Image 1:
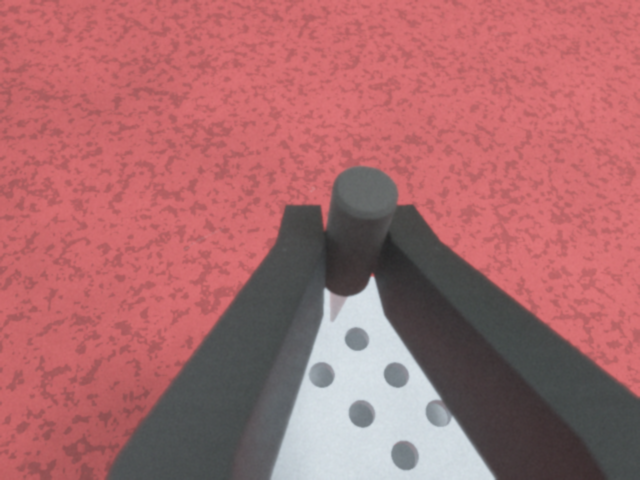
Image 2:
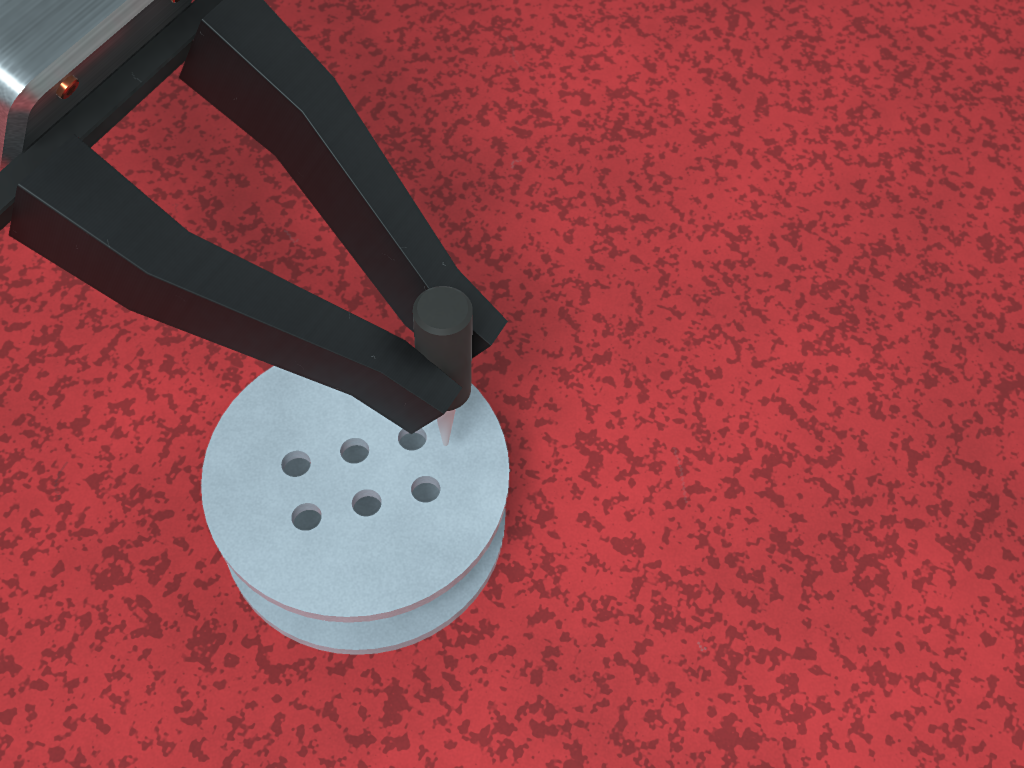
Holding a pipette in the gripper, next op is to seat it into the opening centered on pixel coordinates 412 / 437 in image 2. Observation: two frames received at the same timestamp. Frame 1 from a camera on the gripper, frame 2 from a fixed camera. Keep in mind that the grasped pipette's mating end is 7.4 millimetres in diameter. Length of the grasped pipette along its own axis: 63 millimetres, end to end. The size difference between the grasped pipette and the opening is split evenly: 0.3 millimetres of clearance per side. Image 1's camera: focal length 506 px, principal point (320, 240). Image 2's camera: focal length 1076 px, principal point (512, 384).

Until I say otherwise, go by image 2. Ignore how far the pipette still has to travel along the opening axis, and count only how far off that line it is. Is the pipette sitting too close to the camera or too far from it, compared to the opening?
Too close
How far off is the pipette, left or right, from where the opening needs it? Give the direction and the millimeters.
9.0 mm right
